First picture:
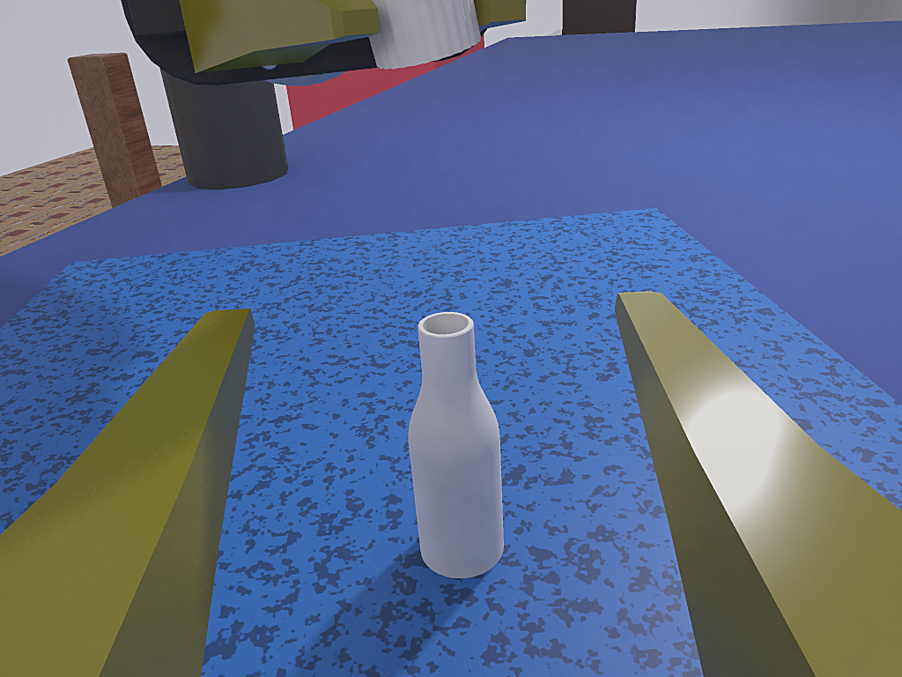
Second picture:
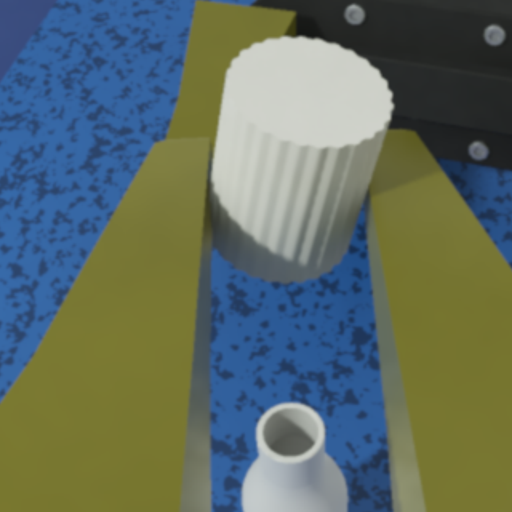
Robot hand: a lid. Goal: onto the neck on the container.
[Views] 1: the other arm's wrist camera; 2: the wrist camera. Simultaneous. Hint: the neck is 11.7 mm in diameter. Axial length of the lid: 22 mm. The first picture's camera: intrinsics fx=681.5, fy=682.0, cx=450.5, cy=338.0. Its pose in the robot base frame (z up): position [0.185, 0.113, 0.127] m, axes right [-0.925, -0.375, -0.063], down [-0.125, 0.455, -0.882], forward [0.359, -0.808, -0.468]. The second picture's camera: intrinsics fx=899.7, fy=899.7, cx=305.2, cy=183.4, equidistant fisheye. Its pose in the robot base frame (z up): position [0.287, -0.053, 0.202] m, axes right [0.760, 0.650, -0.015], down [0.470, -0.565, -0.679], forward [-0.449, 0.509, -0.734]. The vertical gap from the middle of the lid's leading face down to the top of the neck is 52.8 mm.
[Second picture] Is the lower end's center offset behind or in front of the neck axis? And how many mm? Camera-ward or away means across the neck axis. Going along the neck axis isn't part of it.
Behind, 1.8 mm
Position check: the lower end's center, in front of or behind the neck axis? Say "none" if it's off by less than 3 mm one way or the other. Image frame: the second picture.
none
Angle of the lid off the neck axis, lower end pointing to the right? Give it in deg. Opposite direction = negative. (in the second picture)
-11
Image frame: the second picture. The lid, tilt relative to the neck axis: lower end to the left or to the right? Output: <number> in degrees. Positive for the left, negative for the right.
11
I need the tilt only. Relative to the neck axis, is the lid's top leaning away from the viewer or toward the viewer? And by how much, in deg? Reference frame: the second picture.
Away, 1°
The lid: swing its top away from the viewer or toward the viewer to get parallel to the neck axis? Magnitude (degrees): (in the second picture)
Toward, 1°
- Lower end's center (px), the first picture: [428, 51]
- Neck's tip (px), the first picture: [445, 323]
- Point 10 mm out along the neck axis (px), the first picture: [442, 279]
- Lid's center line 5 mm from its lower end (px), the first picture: [421, 20]
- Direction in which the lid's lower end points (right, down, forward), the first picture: [0.23, 0.82, 0.53]
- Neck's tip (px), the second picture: [290, 432]
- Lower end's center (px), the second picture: [278, 225]
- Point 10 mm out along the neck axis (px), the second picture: [288, 404]
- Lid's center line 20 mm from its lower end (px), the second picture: [306, 105]
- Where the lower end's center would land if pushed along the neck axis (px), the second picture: [290, 422]
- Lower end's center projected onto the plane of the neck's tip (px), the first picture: [448, 327]
